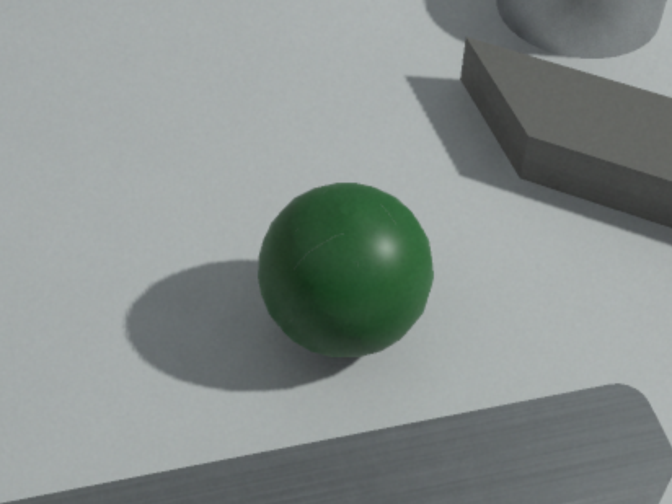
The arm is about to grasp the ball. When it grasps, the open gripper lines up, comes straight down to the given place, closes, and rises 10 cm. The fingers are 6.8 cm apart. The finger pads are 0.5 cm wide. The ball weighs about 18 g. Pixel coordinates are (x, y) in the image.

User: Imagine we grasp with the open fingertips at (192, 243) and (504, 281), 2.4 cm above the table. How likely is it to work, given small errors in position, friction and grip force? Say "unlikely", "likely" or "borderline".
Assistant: borderline
